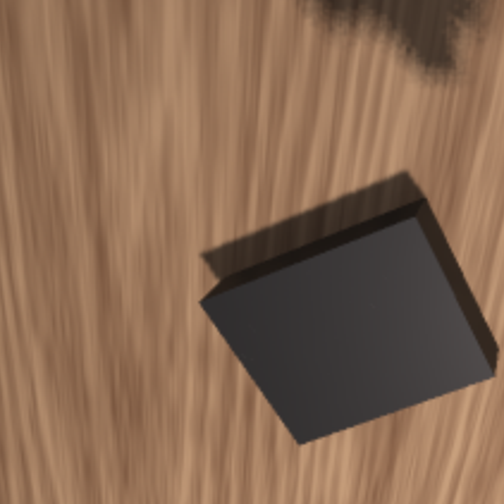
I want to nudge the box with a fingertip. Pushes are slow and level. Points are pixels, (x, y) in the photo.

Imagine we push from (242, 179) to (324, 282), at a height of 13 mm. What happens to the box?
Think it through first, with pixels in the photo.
In the photo, it goes mostly down.
The center of mass is at (359, 326).
The push's line passes through the center of mass.
Pushing down, through the center of mass, slides it with almost no turn.
Answer: It slides along with almost no turn.
